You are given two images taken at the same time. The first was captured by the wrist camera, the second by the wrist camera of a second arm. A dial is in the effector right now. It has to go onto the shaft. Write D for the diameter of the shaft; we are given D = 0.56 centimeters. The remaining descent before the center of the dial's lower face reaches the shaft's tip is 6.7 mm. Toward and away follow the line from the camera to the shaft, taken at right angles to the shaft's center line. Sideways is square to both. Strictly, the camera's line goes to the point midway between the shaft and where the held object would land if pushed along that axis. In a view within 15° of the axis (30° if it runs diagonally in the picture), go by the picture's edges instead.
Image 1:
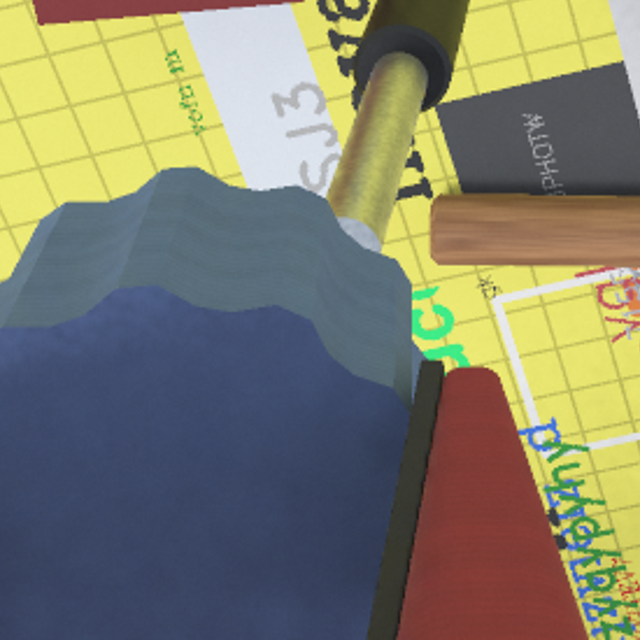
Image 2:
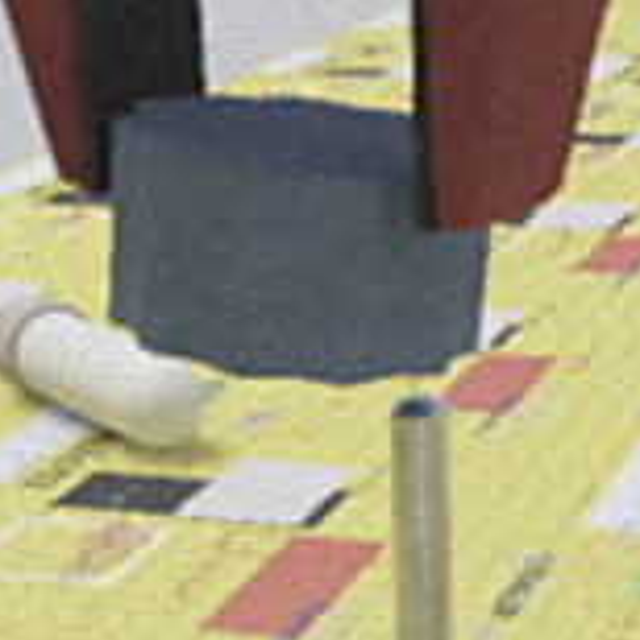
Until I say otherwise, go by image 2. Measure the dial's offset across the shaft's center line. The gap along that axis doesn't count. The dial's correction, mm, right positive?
11.0 mm
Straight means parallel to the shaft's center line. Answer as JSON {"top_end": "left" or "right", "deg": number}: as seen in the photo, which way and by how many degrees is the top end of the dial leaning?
{"top_end": "right", "deg": 7}
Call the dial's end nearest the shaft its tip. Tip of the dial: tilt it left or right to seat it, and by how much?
Right by 7°
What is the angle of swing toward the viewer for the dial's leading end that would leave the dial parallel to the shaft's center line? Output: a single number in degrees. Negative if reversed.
2
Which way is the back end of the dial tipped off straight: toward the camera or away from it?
The back end is tipped toward the camera.
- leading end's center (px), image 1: [206, 369]
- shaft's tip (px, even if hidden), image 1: [342, 257]
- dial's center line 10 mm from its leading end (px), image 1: [187, 447]
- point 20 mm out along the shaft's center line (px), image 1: [292, 411]
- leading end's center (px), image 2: [294, 327]
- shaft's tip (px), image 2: [419, 396]
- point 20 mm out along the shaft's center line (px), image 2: [413, 177]
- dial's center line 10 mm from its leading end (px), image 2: [303, 218]
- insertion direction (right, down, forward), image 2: [0.02, 0.92, 0.39]
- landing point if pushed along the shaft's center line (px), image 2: [297, 399]
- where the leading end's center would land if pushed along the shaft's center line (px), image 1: [227, 321]
